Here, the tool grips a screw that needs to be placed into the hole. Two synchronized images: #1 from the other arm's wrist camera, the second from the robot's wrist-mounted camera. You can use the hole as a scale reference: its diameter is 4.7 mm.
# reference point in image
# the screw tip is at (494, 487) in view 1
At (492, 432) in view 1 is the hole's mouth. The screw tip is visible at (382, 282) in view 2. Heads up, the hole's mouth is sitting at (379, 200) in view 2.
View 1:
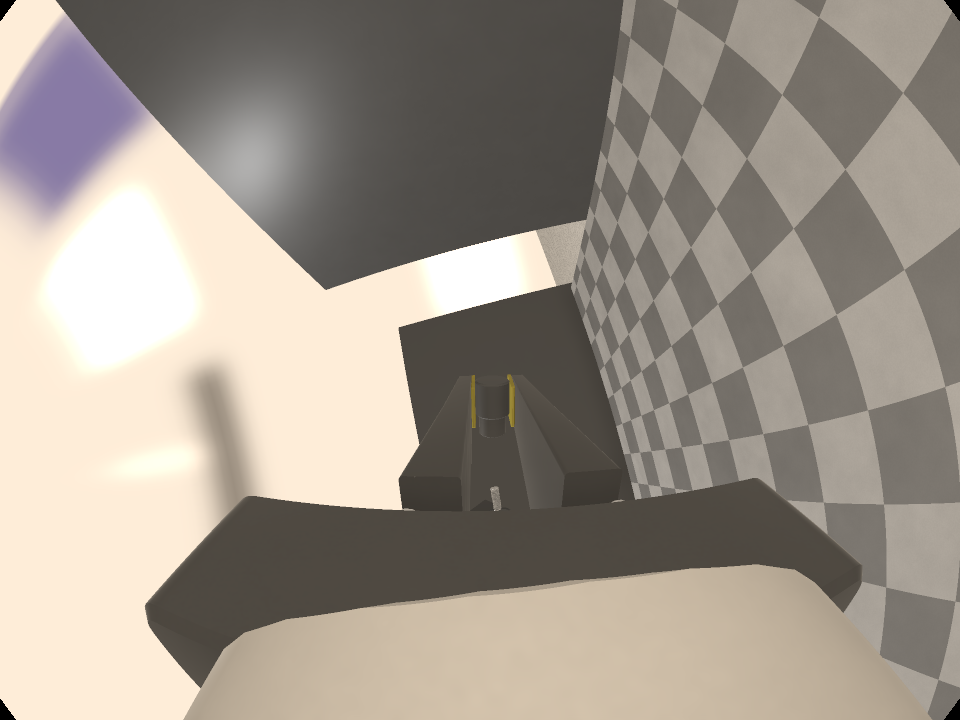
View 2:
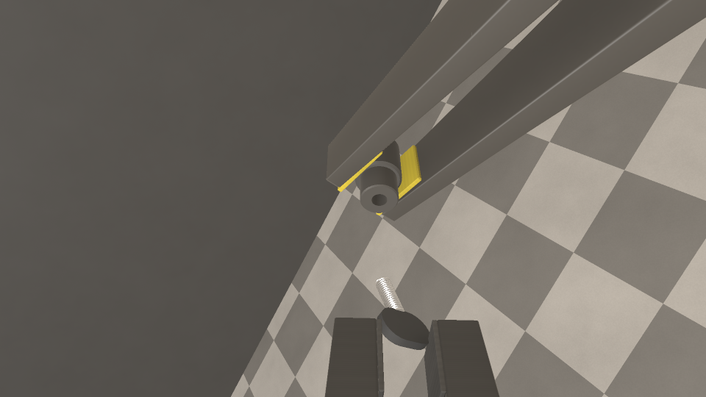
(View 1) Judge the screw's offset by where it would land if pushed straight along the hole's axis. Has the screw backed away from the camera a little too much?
Yes
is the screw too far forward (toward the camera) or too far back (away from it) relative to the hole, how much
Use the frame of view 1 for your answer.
too far back, 0.9 mm
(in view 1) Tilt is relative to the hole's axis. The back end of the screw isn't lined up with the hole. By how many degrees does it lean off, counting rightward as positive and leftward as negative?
+8°
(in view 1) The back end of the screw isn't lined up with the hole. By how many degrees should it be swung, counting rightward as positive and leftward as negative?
-8°
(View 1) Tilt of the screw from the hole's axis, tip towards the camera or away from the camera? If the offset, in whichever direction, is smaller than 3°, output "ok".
Away
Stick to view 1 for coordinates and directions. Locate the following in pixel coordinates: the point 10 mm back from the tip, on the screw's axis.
(497, 507)
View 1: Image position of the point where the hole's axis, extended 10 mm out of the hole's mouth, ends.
(492, 452)
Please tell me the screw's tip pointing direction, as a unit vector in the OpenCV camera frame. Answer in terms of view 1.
[-0.16, -0.99, 0.04]
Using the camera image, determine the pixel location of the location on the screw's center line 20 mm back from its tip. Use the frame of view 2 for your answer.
(410, 343)
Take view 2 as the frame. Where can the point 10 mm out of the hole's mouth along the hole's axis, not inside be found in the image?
(380, 224)
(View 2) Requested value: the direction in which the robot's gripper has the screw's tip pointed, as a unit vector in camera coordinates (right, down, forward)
[-0.27, -0.56, 0.78]
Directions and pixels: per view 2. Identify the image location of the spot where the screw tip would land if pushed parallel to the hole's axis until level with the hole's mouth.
(379, 202)
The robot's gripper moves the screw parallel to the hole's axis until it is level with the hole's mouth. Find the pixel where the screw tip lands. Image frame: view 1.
(494, 431)
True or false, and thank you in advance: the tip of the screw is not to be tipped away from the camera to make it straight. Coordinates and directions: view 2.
True
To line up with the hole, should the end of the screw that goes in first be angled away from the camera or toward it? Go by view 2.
toward
